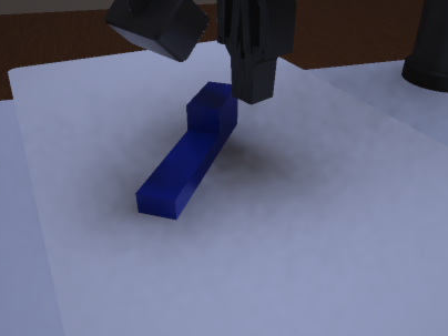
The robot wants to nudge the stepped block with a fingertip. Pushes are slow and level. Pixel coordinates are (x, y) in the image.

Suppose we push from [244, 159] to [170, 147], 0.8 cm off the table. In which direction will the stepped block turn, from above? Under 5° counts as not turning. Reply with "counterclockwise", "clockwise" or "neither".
clockwise
